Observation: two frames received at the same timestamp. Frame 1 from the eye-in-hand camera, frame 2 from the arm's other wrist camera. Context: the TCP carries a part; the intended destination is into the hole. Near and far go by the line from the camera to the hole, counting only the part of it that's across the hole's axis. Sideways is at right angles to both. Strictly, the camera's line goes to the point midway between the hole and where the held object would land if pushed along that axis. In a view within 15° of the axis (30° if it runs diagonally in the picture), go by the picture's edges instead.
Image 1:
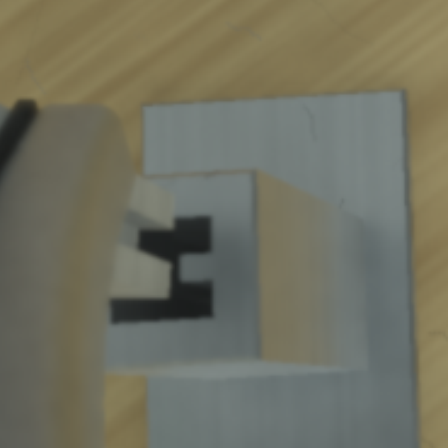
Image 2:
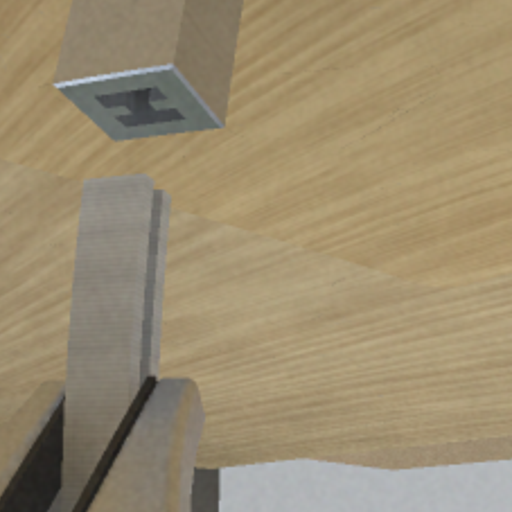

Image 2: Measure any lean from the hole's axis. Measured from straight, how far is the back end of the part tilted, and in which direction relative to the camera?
3°, away from the camera
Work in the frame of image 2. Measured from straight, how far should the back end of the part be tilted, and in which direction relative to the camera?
3°, toward the camera
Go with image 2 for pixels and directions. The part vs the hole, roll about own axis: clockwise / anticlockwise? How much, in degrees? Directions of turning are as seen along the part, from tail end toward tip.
Clockwise, 3°
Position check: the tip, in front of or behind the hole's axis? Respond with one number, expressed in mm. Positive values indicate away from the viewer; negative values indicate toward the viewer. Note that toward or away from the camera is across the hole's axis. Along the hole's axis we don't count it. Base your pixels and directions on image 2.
1.1
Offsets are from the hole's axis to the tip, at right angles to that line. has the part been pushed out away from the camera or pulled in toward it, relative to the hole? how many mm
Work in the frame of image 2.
pushed out away from the camera, 1.1 mm
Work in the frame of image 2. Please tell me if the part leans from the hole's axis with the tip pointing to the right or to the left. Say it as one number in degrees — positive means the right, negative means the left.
-2
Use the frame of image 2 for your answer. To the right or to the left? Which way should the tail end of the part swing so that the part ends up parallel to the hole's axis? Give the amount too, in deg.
Left, 2°
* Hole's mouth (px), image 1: (160,269)
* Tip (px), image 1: (119,246)
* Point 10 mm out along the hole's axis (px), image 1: (115,259)
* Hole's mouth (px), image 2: (140,107)
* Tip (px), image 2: (128,187)
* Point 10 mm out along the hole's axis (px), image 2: (128,180)
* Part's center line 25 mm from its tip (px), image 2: (112,390)
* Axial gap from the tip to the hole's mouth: 10.5 mm
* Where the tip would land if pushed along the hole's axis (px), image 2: (140,111)
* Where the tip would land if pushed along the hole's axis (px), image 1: (166,257)
